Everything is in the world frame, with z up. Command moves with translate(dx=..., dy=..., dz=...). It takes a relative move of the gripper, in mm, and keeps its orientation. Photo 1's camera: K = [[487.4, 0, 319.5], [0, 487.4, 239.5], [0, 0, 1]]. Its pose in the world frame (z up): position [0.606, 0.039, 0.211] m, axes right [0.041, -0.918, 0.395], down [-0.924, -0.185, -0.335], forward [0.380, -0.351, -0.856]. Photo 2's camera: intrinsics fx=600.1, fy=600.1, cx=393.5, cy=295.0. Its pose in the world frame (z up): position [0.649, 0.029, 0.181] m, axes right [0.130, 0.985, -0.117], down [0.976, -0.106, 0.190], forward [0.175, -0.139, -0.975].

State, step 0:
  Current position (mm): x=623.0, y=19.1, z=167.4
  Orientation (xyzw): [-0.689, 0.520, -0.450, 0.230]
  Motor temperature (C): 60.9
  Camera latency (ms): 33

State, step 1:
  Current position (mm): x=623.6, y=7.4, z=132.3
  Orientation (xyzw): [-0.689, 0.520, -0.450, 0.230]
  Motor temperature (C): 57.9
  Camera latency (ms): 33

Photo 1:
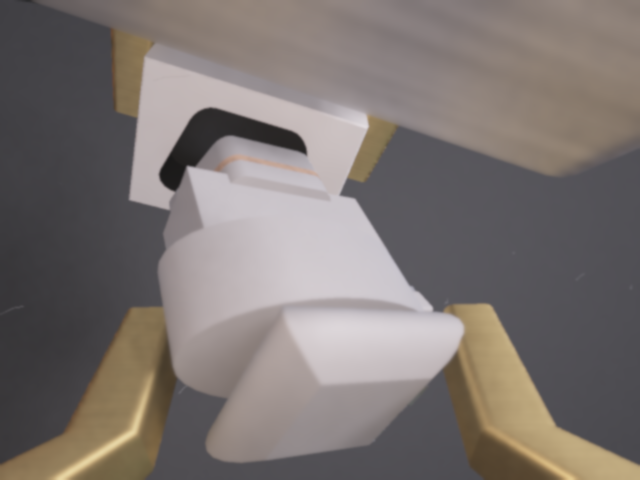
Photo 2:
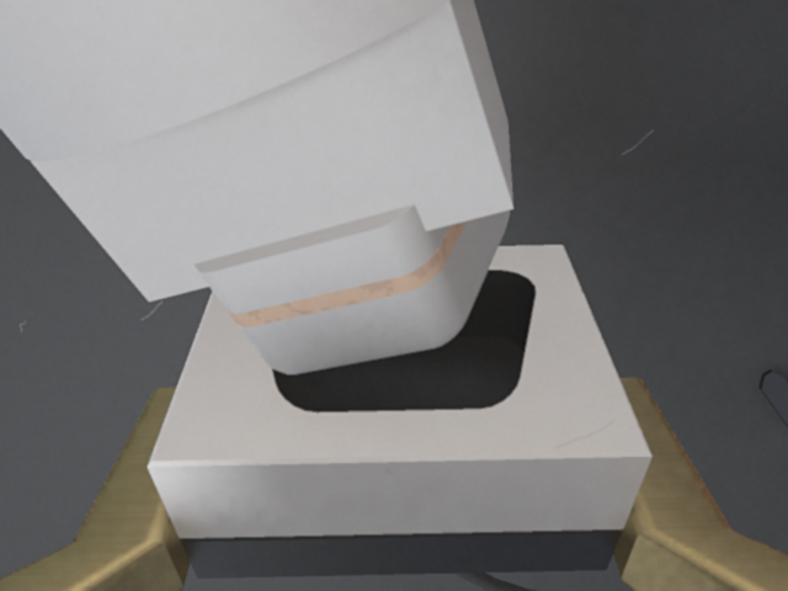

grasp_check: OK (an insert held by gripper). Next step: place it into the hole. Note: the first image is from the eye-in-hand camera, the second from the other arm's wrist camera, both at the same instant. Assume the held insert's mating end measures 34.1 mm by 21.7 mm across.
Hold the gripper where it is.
translate(dx=0.0, dy=0.0, dz=0.0)

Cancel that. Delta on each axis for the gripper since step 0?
x=0.6, y=-11.7, z=-35.1

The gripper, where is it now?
x=623.6, y=7.4, z=132.3
